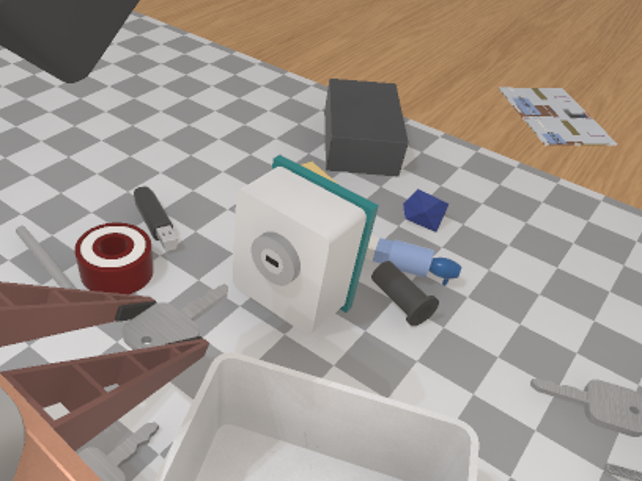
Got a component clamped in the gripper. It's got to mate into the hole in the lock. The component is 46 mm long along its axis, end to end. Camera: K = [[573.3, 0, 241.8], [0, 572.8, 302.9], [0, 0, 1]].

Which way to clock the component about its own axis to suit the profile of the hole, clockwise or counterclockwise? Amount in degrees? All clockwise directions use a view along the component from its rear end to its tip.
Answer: Hard to tell from this view: somewhere between 21 degrees clockwise and 20 degrees counterclockwise. I'd look again from closer, or from another side.
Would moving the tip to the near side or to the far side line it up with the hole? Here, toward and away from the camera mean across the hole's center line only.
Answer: Far side
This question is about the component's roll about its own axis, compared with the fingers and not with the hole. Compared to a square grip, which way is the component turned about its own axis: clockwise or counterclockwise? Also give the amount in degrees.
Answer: Unclear from this view: somewhere between 36 degrees clockwise and 6 degrees counterclockwise. A closer look or another angle would help.
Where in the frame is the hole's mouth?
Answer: (272, 261)
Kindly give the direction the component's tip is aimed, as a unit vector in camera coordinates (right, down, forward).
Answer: [0.68, -0.51, 0.52]
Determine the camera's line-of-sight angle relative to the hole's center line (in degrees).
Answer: 53
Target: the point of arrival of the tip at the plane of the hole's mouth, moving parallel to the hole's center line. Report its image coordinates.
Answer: (273, 253)
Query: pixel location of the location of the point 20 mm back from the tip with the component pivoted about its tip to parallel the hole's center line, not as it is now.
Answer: (190, 313)
